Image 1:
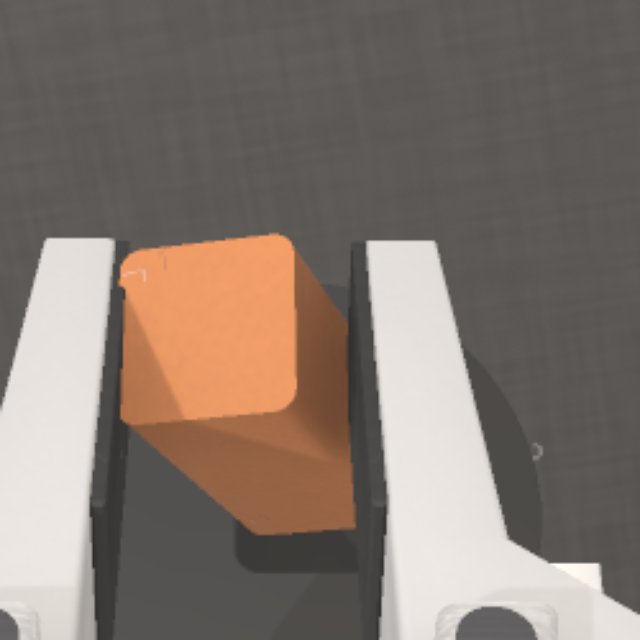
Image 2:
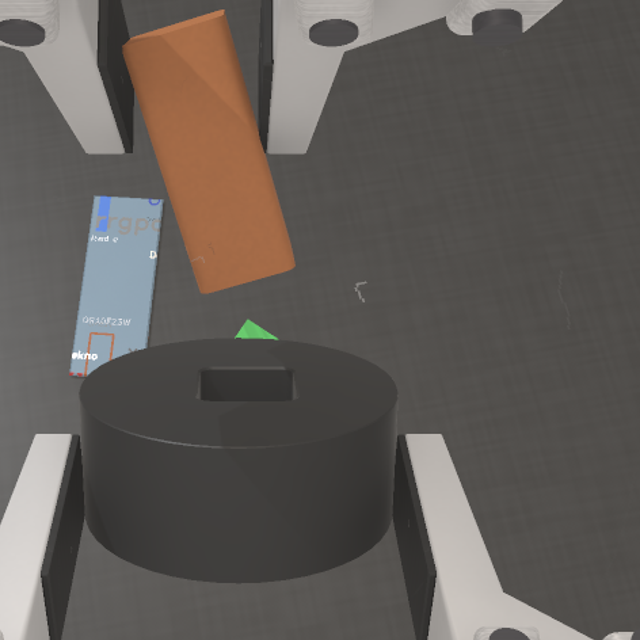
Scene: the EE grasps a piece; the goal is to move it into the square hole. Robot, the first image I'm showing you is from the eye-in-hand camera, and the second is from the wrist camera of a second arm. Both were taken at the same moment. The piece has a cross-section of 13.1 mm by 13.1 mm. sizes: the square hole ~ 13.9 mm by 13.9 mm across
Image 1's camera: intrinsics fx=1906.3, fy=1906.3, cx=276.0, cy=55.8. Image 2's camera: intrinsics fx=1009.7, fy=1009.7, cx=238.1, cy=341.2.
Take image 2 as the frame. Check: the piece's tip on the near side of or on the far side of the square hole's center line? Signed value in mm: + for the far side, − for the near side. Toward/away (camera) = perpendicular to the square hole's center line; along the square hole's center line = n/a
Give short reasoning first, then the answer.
Image 2: tip at [246, 267], square hole at [246, 383]
Image 1: tip at [318, 454], square hole at [312, 496]
Let g be the gap along the axis, d the offset away from image 2's camera, and s the offset to the right in image 2
s ≈ 0.0 mm
In image 2 it looks 15.7 mm out along the axis: 0.94 g + 0.34 d = 15.7
In image 1 it looks 3.6 mm out along the axis: 0.33 g + 0.94 d + 0.1 s = 3.6
Solving: g = 17.5 mm, d = -2.3 mm
Answer: -2.3
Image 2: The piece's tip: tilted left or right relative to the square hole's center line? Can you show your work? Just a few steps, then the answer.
Tip at [246, 267]
30 mm back along its center line: [180, 48]
If it were straight, that would be at [247, 37]
The difference has a component of 66.8 px left
At about 7.91 px/mm, that's 66.8 / 7.91 = 8.4 mm
Its back end leans asin(8.4 / 30) = 16° that way, so its tip points right
Answer: right
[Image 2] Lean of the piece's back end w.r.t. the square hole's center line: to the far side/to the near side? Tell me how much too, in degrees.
4° to the near side
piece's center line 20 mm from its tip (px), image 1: [254, 382]
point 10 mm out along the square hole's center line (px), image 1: [315, 459]
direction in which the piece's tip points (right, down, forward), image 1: [0.26, 0.45, 0.85]
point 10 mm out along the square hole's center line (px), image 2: [247, 316]
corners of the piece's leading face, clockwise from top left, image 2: [202, 266], [290, 241], [296, 268], [199, 295]
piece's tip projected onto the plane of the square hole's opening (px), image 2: [246, 388]
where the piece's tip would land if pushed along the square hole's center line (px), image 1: [311, 520]
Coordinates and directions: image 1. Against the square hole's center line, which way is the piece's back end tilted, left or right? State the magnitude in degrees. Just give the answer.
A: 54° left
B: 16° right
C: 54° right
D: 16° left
D
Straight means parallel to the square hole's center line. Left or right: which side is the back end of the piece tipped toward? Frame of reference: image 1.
Left
